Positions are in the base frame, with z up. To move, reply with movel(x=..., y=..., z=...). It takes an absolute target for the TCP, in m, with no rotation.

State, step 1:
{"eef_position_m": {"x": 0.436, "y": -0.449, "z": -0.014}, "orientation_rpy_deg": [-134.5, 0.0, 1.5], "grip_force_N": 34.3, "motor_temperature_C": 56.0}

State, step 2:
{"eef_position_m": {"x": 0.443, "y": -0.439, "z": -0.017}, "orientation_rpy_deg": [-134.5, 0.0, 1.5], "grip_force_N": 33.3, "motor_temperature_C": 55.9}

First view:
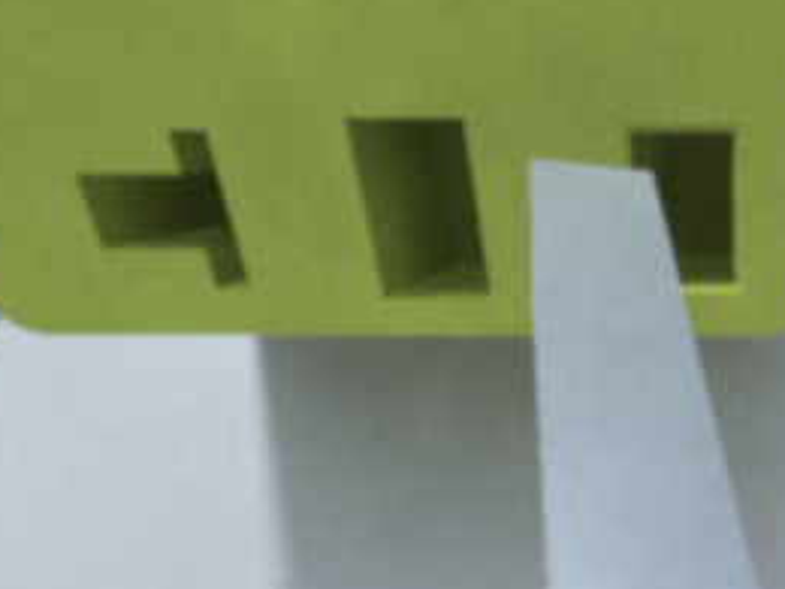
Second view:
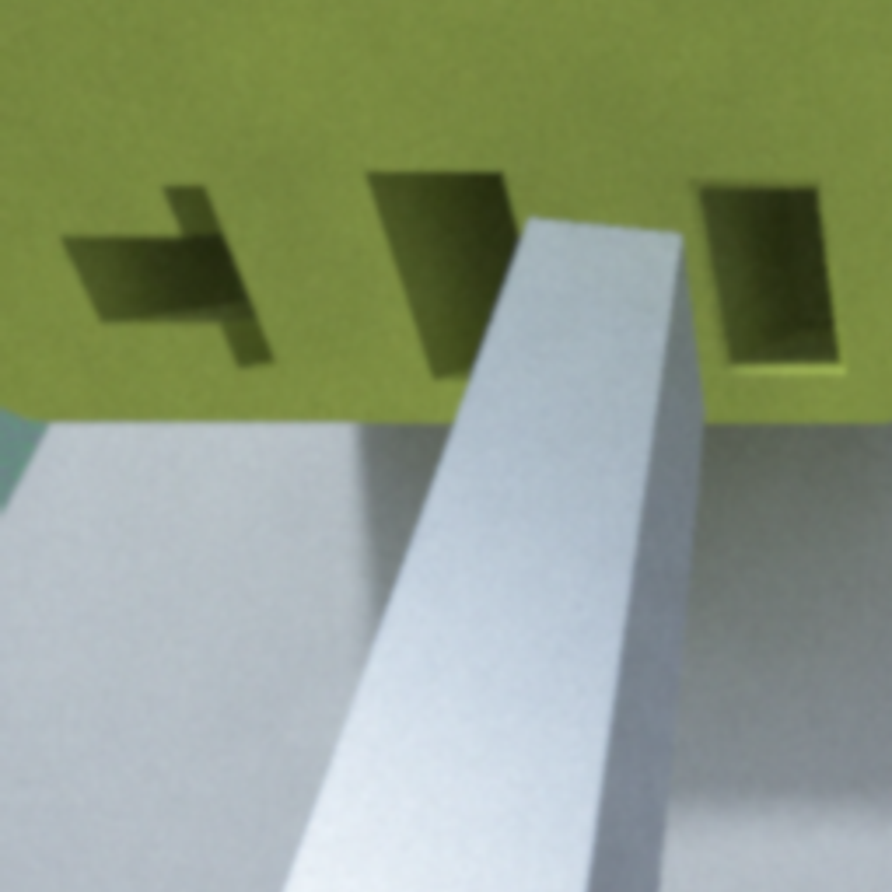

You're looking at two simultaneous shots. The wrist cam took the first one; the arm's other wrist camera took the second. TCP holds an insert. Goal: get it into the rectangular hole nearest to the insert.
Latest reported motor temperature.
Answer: 55.9 C
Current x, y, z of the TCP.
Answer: {"x": 0.443, "y": -0.439, "z": -0.017}
